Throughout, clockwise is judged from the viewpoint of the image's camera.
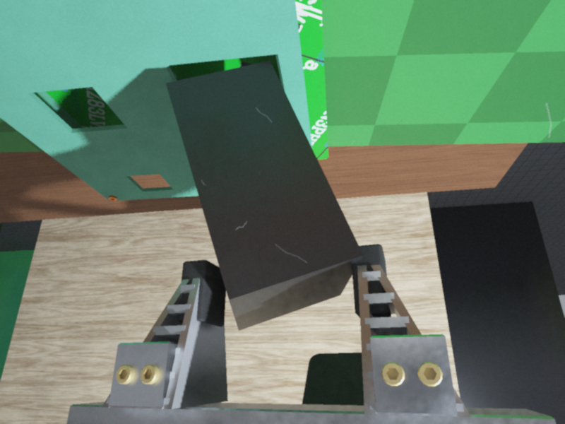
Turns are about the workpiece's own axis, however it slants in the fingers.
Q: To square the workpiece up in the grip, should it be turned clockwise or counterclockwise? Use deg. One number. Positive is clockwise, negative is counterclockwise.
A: -20

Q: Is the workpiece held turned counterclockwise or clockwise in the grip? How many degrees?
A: 20 deg clockwise
